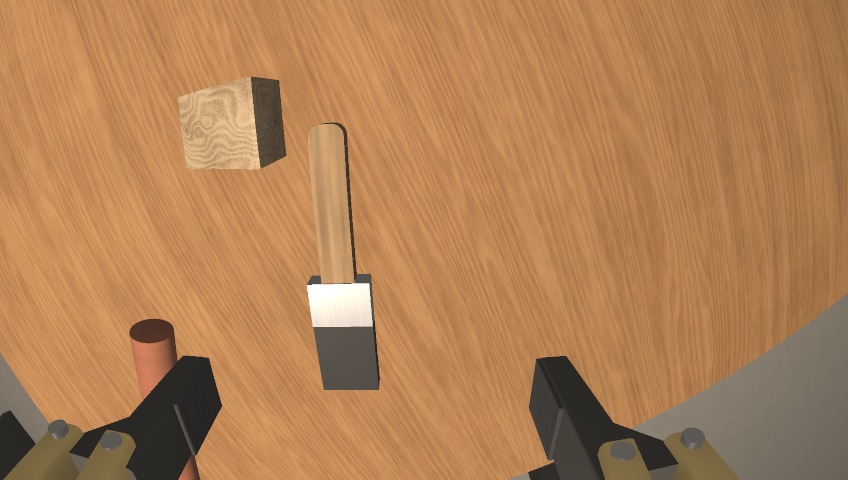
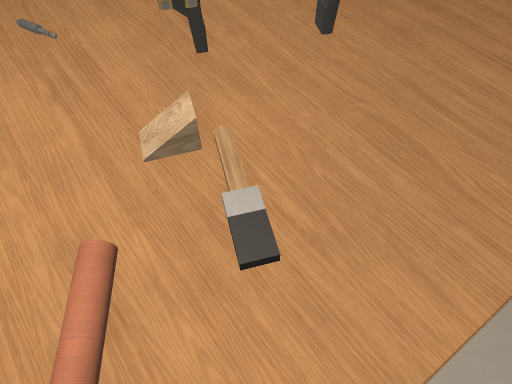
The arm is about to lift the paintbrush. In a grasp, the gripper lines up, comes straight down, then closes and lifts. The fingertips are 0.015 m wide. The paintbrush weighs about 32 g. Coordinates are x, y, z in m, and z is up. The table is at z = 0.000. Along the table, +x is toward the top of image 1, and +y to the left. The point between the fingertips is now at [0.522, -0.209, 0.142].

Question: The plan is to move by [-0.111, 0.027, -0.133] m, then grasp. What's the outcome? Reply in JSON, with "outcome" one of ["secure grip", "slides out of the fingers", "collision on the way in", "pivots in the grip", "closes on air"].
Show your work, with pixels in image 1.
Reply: Open fingertips: [291, 399] and [414, 401]
Their height above the table: 0.009 m
Way in: clear.
Between the pads: nothing. They close 0.003 m to the side of it.
Answer: {"outcome": "closes on air"}

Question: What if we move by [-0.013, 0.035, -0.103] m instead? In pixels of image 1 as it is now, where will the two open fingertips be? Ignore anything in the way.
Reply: [234, 274] and [395, 273]

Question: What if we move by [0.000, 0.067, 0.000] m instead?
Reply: [36, 358] and [254, 386]

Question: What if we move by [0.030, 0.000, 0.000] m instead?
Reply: [190, 272] and [546, 269]

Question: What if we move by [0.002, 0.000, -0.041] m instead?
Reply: [261, 304] and [500, 303]

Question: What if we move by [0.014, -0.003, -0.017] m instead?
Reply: [239, 303] and [533, 301]

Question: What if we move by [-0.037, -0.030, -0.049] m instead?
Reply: [361, 389] and [564, 380]
